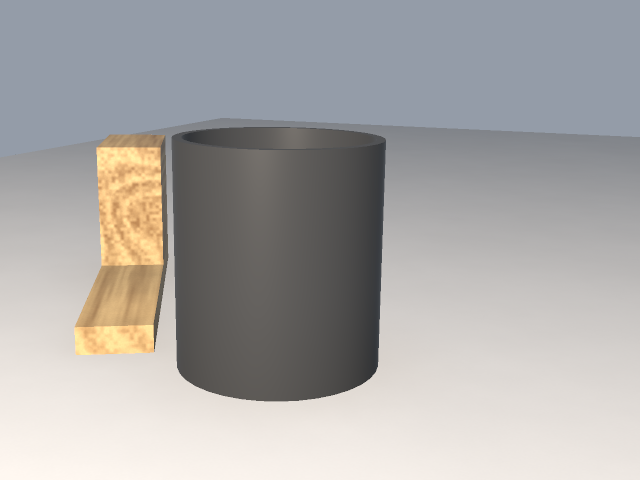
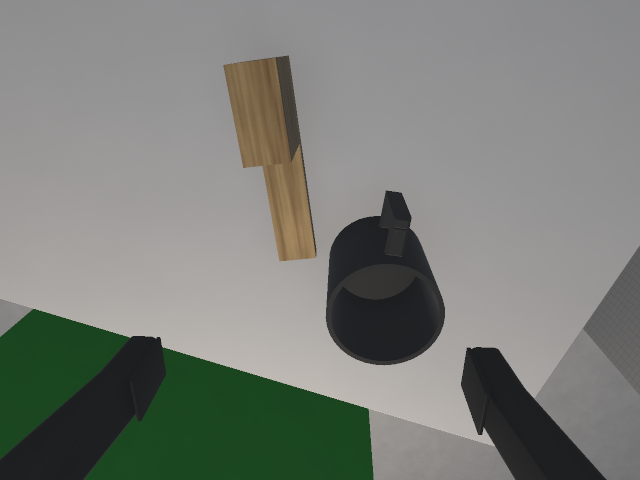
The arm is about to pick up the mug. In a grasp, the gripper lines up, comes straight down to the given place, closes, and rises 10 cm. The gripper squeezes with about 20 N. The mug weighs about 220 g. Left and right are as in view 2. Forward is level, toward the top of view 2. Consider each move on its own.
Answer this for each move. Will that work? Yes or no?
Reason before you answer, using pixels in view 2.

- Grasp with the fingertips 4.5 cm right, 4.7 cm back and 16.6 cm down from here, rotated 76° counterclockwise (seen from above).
Open fingertips: (368, 326) and (413, 202)
Their height above the table: 5.8 cm
Way in: a finger hits the mug at (358, 355).
Answer: No

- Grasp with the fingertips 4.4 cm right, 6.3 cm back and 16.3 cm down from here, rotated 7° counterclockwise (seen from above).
Open fingertips: (316, 295) and (459, 283)
Their height above the table: 6.0 cm
Way in: clear.
The fingers overlap it by 2.8 cm from their tips.
Width at the pads: 7.8 cm
Once gripped, the pads press on it head-on.
Weight: about 220 g
Center of mass: (380, 274), 0.1 cm horizontally from the middle of where it's gripped
The pads can hold that.
Answer: Yes

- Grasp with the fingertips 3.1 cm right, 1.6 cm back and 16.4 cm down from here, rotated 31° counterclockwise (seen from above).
Open fingertips: (308, 261) and (441, 193)
Their height above the table: 5.9 cm
Way in: clear.
The fingers overlap it by 1.7 cm from their tips.
Width at the pads: 1.9 cm
Once gripped, the pads press on it head-on.
Weight: about 220 g
Center of mass: (380, 274), 5.5 cm horizontally from the middle of where it's gripped
The pads can hold that.
Answer: Yes

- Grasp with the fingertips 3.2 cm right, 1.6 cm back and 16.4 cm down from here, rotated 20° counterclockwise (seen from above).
Open fingertips: (303, 250) and (446, 205)
Their height above the table: 6.0 cm
Way in: clear.
The fingers overlap it by 1.7 cm from their tips.
Width at the pads: 1.6 cm
Once gripped, the pads press on it head-on.
Weight: about 220 g
Center of mass: (380, 274), 5.3 cm horizontally from the middle of where it's gripped
The pads can hold that.
Answer: Yes

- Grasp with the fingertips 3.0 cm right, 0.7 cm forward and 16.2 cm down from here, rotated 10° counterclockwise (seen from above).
Open fingertips: (296, 207) and (451, 184)
Their height above the table: 6.1 cm
Way in: clear.
Between the pads: nothing. They close 0.2 cm to the side of it.
Answer: No

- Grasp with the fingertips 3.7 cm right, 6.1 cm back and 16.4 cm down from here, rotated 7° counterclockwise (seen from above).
Open fingertips: (307, 291) and (449, 280)
Their height above the table: 5.9 cm
Way in: clear.
The fingers overlap it by 2.9 cm from their tips.
Width at the pads: 7.8 cm
Once gripped, the pads press on it head-on.
Weight: about 220 g
Center of mass: (380, 274), 0.3 cm horizontally from the middle of where it's gripped
The pads can hold that.
Answer: Yes
